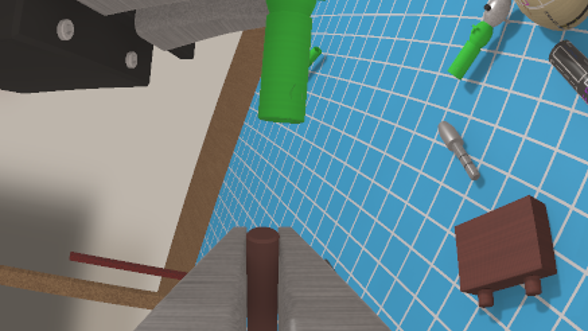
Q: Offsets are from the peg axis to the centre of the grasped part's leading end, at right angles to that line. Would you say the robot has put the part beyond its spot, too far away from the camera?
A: Yes
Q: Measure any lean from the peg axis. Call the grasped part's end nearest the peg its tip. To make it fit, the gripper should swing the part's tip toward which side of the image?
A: Right
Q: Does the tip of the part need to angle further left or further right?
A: Further right
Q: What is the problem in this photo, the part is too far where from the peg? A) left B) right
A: B
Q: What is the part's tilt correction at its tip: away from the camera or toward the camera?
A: The tip needs 19° away from the camera.
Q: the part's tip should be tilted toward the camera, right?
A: no
